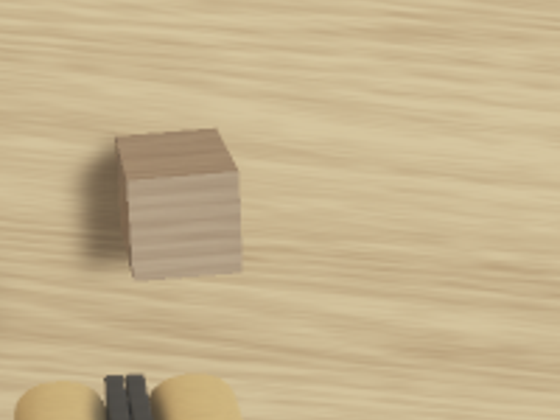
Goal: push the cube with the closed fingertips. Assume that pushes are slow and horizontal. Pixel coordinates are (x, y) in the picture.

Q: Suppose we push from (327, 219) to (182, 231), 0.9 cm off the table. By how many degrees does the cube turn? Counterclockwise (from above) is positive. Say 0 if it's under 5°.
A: -64
